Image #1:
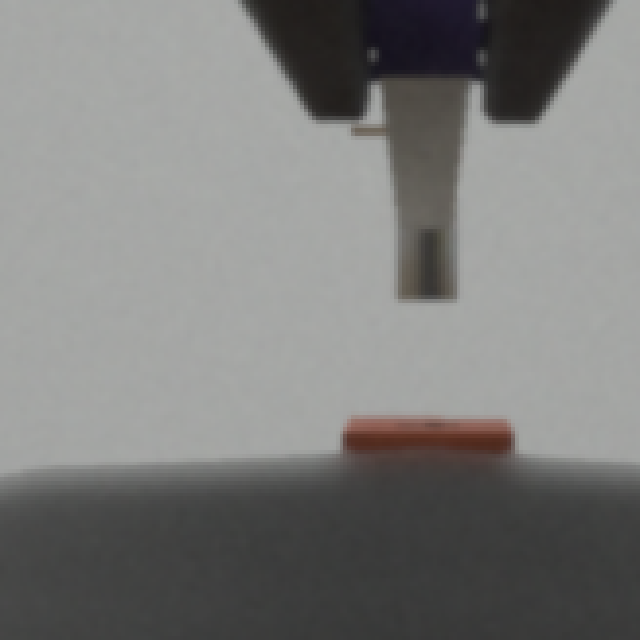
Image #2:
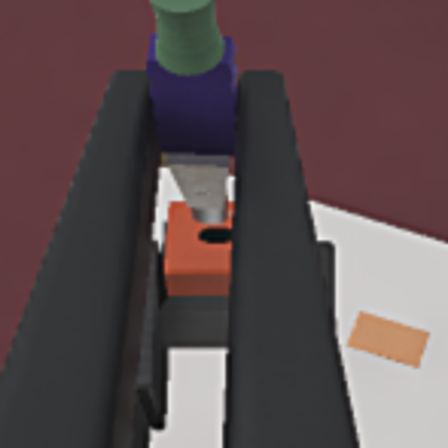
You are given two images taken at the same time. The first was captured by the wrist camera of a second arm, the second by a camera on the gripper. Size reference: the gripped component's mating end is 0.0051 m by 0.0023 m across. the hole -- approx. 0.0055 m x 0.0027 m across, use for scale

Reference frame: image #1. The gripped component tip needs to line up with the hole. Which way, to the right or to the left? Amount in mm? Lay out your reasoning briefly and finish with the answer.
Tip at (426, 301), hole at (428, 424)
Gap along the axis ≈ 10.5 mm
Pushed straight in, it lands at (425, 427)
Its miss has a component of 3.5 px to the left
Scale that way ≈ 12.07 px/mm
Offset = 3.5 / 12.07 = 0.3 mm
So: Right, 0.3 mm
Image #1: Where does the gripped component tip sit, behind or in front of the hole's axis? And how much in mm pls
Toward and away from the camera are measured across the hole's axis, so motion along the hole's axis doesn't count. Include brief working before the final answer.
Image #1: tip at (426, 301), hole at (428, 424)
Image #2: tip at (210, 216), hole at (217, 235)
Let g be the gap along the axis, d the offset away from image #1's camera, and s the offset to the right in image #1
s ≈ -0.3 mm
In image #1 it looks 10.2 mm out along the axis: 0.99 g + 0.1 d = 10.2
In image #2 it looks 2.4 mm out along the axis: 0.47 g + 0.88 d - 0.11 s = 2.4
Solving: g = 10.6 mm, d = -3.0 mm
So: In front, 3.0 mm
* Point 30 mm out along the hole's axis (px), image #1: (432, 70)
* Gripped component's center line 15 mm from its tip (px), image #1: (426, 120)
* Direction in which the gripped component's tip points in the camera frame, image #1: [-0.01, 0.99, -0.15]
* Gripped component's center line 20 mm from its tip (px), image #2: (200, 132)
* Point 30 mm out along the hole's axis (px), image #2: (205, 115)
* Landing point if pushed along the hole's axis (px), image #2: (214, 254)
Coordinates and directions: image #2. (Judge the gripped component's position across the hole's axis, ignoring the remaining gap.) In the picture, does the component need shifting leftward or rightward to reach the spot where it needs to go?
It needs shifting rightward.
